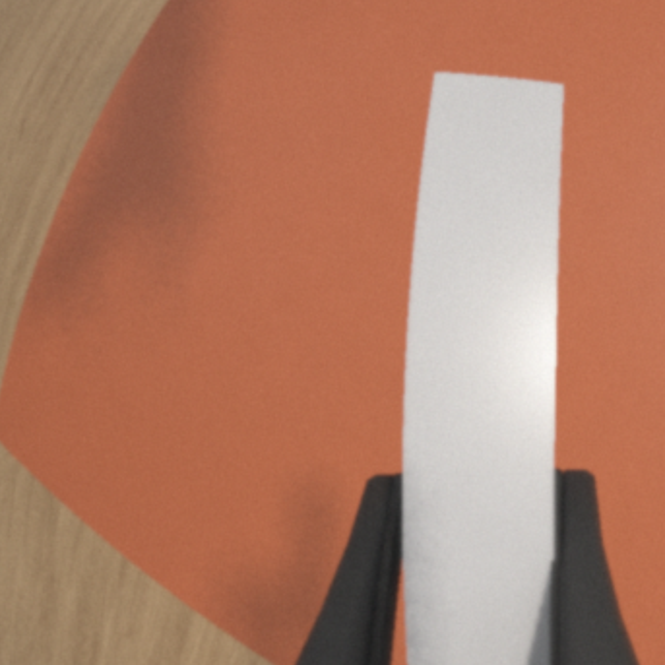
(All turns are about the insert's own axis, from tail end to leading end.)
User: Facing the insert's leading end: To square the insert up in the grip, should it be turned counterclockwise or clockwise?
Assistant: Clockwise
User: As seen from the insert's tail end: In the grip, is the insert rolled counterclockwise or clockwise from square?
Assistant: Clockwise
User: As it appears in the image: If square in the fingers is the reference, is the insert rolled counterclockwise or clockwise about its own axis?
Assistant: Clockwise
